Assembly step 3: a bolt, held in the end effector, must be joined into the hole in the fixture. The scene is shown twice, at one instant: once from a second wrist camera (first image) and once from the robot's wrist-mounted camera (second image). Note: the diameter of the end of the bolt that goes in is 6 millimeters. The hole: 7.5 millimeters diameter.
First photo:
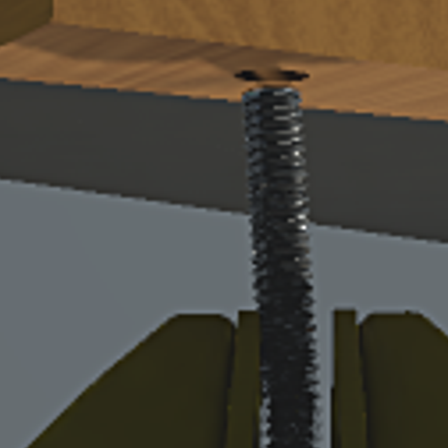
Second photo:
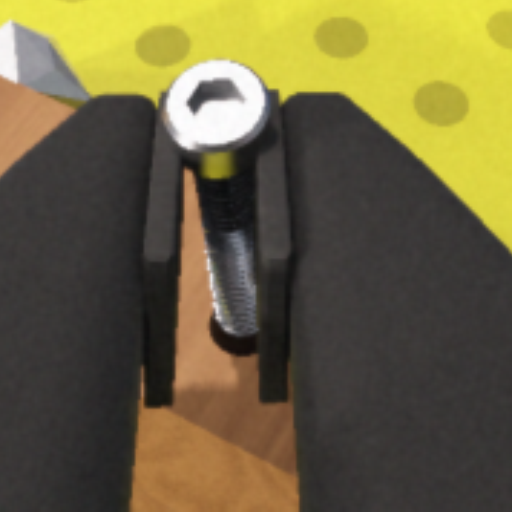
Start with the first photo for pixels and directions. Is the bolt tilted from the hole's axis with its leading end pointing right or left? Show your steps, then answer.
Leading end at (271, 92)
30 mm back along its center line: (290, 399)
If it were straight, that would be at (266, 401)
The difference has a component of 23.3 px right
At about 10.74 px/mm, that's 23.3 / 10.74 = 2.2 mm
Its tail end leans asin(2.2 / 30) = 4° that way, so its leading end points left
=> left
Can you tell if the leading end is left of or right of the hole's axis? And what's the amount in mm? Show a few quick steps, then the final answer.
Leading end at (271, 92), hole at (271, 76)
Gap along the axis ≈ 1.5 mm
Pushed straight in, it lands at (271, 77)
Its miss has a component of 0.0 px right
Scale that way ≈ 10.19 px/mm
Offset = 0.0 / 10.19 = 0.0 mm
=> 0.0 mm
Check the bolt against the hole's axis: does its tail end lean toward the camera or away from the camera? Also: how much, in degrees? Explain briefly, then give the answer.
If it were straight, the bolt would be seen about 80° from end-on
It's seen about 74° from end-on
Its tail end leans 80 - 74 = 6° toward the camera, so its leading end points away from the camera
=> toward, 6°
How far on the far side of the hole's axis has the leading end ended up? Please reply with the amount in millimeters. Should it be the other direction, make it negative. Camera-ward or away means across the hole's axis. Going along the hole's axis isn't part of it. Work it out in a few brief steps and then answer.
The first photo: leading end at (271, 92), hole at (271, 76)
The second photo: leading end at (244, 310), hole at (243, 324)
Let g be the gap along the axis, d the offset away from the first photo's camera, and s the offset to the right in the first photo
s ≈ 0.0 mm
In the first photo it looks 1.6 mm out along the axis: 0.98 g + 0.18 d = 1.6
In the second photo it looks 1.4 mm out along the axis: 0.5 g + 0.87 d - 0.01 s = 1.4
Solving: g = 1.5 mm, d = 0.8 mm
=> +0.8
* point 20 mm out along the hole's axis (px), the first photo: (268, 279)
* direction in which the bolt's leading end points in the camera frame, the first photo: [-0.10, -0.95, 0.30]
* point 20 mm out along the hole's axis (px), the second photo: (247, 217)
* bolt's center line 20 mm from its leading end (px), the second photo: (232, 223)
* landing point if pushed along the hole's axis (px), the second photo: (243, 317)
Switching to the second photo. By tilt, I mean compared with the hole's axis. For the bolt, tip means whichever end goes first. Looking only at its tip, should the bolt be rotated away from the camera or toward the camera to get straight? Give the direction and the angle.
Toward the camera, 7°
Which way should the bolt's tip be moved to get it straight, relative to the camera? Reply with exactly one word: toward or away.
toward
